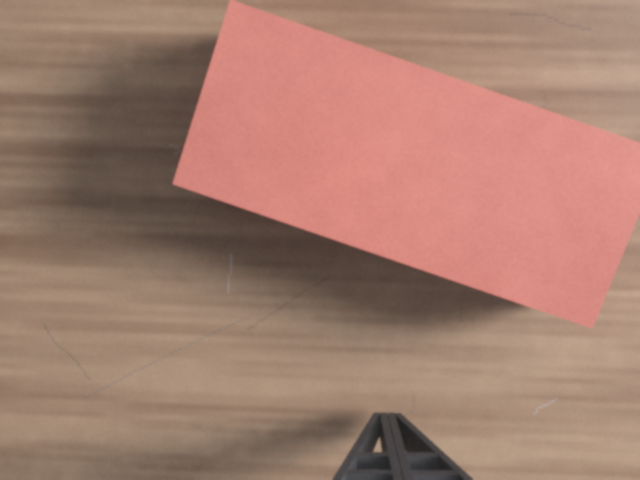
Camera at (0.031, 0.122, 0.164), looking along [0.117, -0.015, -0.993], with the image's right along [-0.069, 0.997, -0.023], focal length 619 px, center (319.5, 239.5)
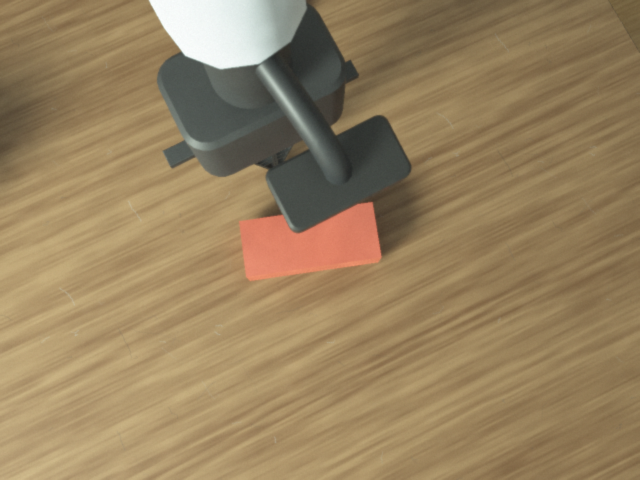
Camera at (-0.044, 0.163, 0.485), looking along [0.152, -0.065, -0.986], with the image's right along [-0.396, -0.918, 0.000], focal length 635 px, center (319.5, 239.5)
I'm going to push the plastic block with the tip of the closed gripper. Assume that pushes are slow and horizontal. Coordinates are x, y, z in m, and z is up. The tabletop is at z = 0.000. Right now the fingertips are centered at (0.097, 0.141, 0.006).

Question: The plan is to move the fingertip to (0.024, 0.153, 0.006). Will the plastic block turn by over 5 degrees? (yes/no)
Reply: yes

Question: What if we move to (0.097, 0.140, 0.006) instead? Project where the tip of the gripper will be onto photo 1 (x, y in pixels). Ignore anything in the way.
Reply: (383, 423)
